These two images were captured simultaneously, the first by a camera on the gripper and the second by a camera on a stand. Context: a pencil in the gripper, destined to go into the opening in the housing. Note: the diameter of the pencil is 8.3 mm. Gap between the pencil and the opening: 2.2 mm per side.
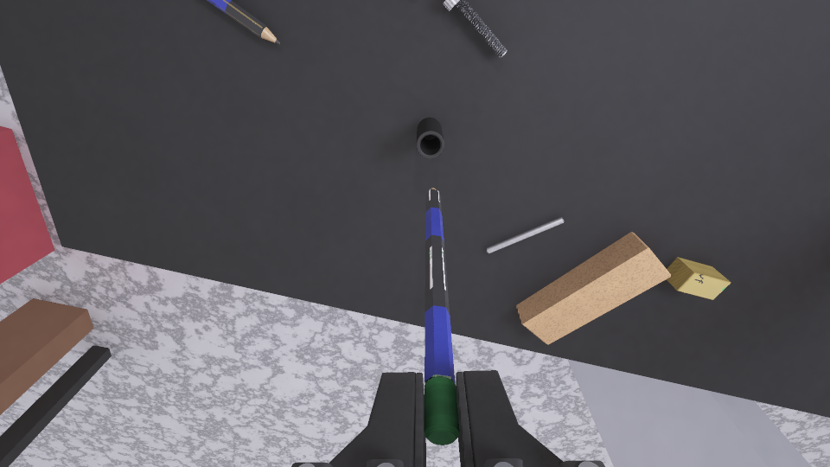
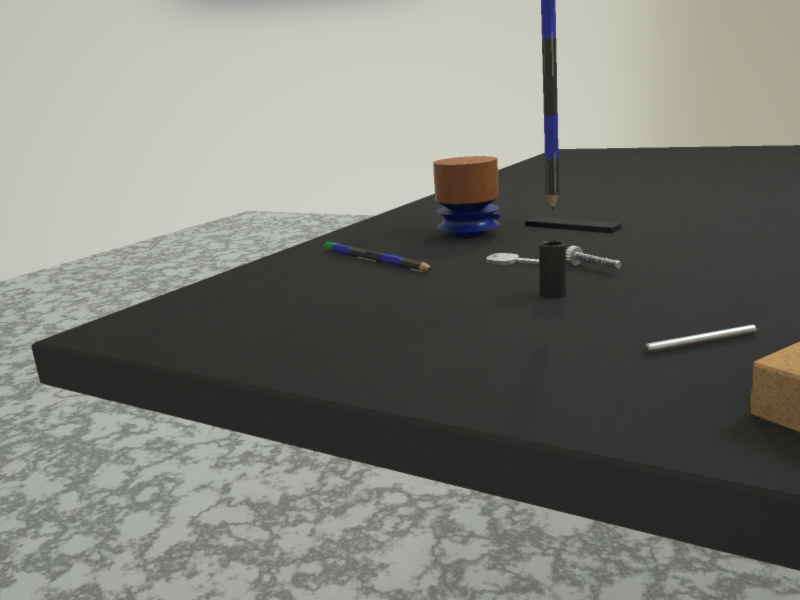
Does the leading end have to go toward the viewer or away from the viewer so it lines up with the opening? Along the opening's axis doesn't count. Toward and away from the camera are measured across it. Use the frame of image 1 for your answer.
toward

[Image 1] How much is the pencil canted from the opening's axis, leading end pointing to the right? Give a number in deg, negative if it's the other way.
1

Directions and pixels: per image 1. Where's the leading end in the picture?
(432, 187)

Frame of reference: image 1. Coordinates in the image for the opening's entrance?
(430, 145)

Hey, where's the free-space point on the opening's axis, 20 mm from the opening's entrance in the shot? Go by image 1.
(431, 156)

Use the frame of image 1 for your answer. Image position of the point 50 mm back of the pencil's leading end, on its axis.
(434, 233)

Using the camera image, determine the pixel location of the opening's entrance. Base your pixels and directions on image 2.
(552, 243)

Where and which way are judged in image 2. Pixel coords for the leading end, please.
(552, 210)

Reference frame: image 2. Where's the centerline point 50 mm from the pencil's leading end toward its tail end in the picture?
(551, 127)

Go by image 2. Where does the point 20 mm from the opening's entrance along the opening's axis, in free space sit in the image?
(552, 212)

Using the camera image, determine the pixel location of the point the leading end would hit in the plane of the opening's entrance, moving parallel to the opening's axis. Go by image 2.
(553, 249)

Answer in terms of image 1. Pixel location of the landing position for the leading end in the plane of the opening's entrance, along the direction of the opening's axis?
(431, 171)
